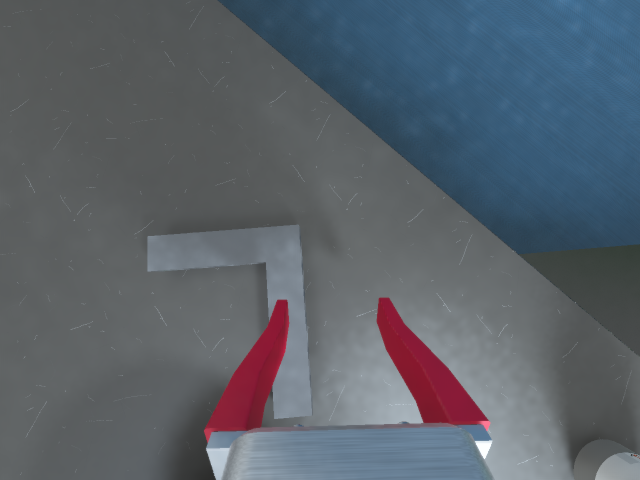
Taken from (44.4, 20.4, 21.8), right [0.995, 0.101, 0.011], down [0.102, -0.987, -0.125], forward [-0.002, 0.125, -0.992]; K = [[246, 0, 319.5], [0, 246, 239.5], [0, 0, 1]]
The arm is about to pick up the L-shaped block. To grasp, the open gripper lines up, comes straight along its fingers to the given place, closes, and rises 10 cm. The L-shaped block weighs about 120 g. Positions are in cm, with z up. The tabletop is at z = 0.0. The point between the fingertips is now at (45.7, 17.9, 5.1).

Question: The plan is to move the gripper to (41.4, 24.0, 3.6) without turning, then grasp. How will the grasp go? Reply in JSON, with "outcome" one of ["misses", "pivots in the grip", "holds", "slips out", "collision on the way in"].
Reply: {"outcome": "misses"}

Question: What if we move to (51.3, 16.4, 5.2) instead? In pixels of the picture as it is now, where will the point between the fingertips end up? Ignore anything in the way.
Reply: (417, 344)

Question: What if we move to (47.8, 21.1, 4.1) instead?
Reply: (365, 266)

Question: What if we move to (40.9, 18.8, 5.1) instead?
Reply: (263, 289)

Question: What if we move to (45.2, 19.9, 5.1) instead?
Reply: (328, 279)

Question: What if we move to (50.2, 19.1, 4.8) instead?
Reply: (400, 299)

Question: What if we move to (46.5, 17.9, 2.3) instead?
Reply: (341, 306)
